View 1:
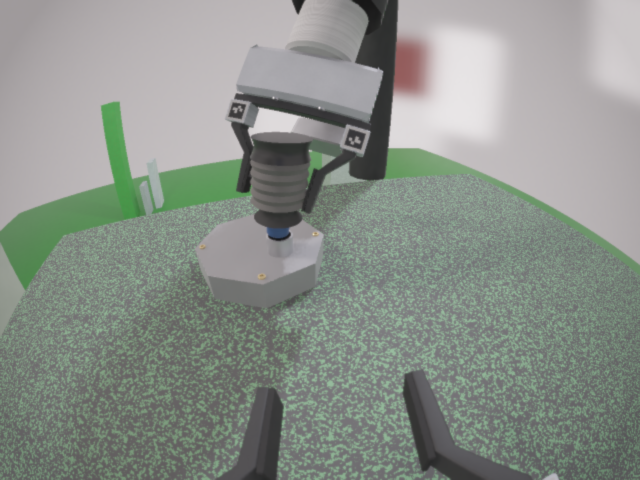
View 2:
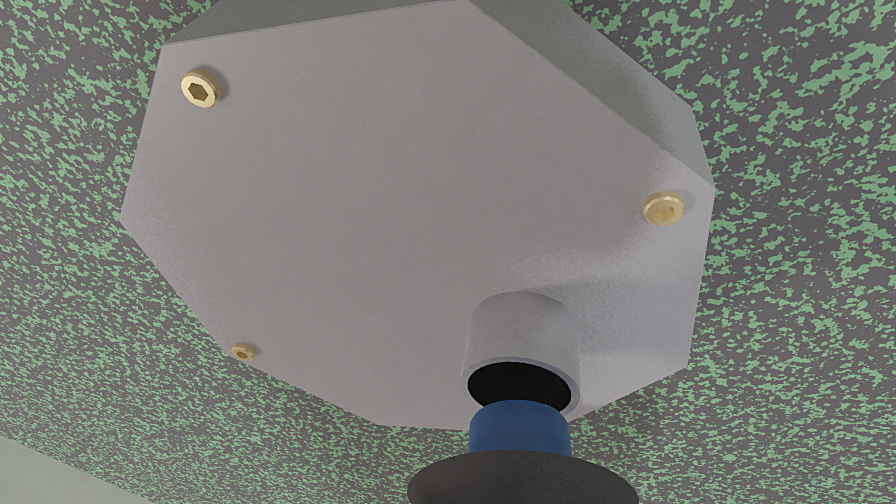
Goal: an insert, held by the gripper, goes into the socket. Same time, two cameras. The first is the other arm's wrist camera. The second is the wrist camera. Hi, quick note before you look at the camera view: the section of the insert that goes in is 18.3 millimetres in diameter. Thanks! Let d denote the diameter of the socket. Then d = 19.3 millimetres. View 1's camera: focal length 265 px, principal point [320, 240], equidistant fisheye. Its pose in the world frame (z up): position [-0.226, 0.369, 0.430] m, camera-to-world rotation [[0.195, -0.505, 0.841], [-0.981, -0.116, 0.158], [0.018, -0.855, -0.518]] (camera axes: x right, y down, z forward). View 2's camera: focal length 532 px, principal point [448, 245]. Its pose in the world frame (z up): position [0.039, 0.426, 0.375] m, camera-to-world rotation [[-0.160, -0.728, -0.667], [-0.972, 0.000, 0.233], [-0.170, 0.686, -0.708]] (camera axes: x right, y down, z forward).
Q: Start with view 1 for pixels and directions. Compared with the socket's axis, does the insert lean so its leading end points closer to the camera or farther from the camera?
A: farther

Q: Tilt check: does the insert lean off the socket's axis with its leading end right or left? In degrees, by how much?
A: left, 5 deg

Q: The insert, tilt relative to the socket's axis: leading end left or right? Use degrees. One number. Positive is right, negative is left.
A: -5

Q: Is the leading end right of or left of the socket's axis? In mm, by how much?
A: left, 1.2 mm

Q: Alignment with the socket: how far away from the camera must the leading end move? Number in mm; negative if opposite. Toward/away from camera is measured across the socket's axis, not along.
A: 3.6

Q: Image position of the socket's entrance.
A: [279, 234]

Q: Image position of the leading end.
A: [277, 232]

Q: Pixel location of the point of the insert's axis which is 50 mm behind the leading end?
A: [280, 172]

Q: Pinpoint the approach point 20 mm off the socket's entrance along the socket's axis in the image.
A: [277, 212]

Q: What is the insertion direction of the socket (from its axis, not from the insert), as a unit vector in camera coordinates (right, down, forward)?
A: [-0.02, 0.86, 0.52]

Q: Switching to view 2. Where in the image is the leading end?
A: [518, 424]

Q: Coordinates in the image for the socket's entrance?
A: [518, 391]

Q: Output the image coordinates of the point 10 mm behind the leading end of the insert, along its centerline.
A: [519, 478]

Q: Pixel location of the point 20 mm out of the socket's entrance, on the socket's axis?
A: [508, 501]

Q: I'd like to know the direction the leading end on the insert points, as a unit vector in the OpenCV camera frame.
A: [0.08, -0.68, 0.73]

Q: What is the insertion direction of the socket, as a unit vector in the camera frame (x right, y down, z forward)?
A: [0.17, -0.69, 0.71]

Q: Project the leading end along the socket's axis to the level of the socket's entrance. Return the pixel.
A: [520, 402]

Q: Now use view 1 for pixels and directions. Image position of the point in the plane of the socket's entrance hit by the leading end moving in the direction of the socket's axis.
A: [278, 237]

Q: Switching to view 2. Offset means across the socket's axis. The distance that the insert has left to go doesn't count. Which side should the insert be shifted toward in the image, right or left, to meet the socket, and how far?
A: Left, 0.6 mm

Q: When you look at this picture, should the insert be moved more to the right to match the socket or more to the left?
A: left
